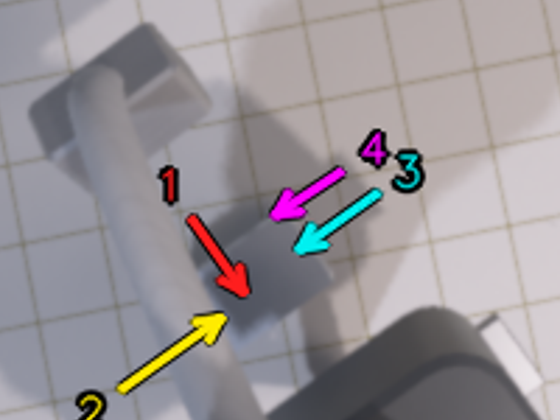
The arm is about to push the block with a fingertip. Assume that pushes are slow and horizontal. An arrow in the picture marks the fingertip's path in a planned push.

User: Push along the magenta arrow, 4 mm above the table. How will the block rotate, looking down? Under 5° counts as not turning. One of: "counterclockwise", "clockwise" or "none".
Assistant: counterclockwise
